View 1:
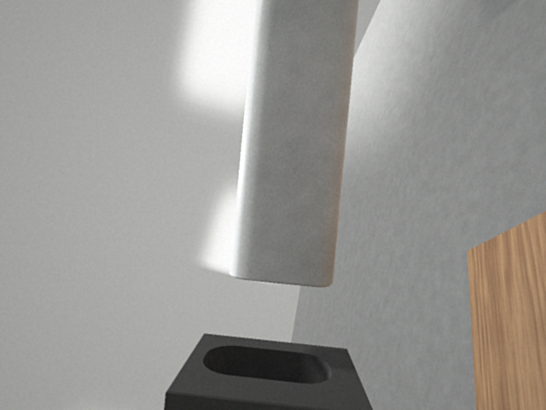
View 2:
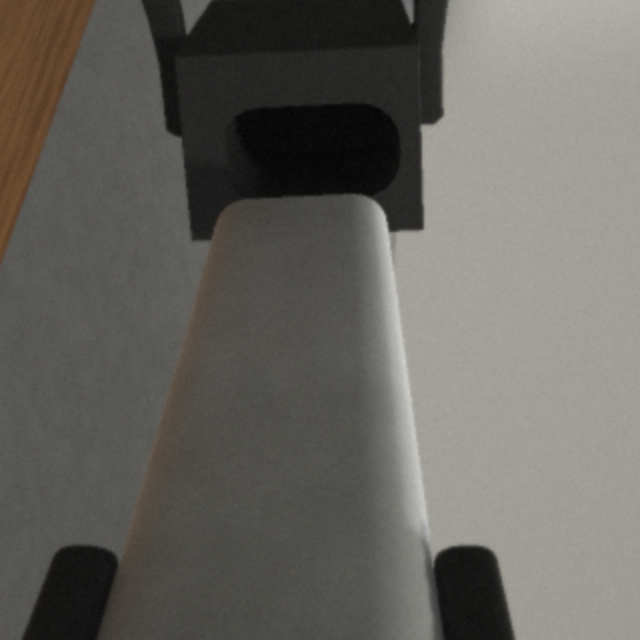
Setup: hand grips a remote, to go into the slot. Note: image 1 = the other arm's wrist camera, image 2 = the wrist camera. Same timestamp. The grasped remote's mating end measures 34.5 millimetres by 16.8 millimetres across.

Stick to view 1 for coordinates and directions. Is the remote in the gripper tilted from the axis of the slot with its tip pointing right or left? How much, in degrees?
0 degrees
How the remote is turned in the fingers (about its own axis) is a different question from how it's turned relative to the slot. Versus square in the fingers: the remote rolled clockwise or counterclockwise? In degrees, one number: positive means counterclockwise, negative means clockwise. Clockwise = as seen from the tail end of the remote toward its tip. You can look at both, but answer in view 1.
3
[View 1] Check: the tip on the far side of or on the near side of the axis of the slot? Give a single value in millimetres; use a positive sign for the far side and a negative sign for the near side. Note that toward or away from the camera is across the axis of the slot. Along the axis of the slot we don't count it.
9.8
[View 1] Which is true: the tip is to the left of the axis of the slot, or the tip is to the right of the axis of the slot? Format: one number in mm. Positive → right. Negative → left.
2.0
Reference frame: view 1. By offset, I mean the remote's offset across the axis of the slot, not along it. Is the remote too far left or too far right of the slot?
right
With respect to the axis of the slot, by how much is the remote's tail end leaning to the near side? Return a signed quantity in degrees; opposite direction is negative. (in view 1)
0
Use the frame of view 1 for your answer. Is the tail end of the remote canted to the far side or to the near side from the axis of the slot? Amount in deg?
0 degrees
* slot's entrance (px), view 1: [267, 362]
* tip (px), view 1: [281, 278]
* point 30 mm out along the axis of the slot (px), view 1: [276, 266]
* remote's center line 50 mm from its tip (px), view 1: [294, 131]
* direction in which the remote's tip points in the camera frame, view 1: [-0.09, 1.00, 0.00]
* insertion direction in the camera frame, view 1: [-0.09, 1.00, 0.00]
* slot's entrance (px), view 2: [310, 153]
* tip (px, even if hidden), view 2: [301, 235]
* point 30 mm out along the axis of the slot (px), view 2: [307, 197]
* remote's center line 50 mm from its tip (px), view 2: [293, 345]
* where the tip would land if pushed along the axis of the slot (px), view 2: [304, 196]
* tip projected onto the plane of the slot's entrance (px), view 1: [274, 350]
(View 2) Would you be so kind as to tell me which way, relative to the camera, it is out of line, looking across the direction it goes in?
Away from the camera
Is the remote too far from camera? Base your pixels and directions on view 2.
Yes
